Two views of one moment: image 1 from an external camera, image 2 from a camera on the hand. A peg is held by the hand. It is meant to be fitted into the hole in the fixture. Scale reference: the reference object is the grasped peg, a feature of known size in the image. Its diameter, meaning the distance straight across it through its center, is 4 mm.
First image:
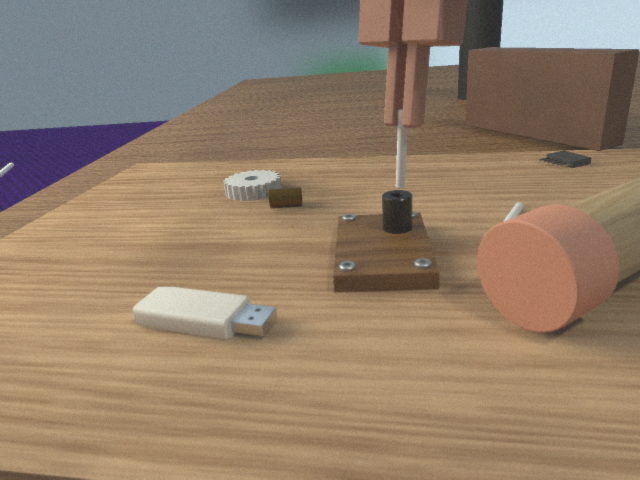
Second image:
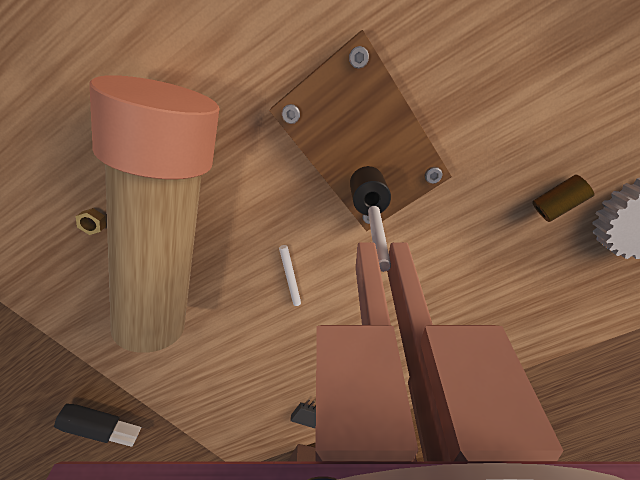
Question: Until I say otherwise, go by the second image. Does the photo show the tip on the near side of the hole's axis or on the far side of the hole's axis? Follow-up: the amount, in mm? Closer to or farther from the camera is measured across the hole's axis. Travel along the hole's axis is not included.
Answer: 3 mm to the far side
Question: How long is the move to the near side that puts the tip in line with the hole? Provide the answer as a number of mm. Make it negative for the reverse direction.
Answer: 3
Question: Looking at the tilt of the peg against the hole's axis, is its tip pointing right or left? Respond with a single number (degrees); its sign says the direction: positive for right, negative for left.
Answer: 3
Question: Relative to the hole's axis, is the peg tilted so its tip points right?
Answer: Yes
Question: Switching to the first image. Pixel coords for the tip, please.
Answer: (400, 187)
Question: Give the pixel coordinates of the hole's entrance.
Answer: (397, 194)
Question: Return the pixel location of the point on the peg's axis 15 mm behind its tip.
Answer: (401, 154)
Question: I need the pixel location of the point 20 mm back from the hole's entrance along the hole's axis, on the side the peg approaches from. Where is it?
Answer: (396, 150)
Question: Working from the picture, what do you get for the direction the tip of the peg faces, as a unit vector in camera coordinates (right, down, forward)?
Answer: [0.03, 0.90, 0.44]
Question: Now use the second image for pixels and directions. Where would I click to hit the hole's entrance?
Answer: (372, 199)
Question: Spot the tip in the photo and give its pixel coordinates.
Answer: (373, 210)
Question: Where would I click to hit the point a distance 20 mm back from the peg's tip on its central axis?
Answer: (378, 239)
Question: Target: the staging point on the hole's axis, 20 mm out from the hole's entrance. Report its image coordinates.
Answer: (380, 226)
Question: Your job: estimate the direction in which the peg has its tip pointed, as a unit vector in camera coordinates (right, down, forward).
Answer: [0.06, -0.51, 0.86]
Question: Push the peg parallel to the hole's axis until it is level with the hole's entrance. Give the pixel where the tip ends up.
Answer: (372, 207)
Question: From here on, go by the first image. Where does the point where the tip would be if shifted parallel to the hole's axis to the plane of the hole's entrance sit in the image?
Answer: (400, 192)
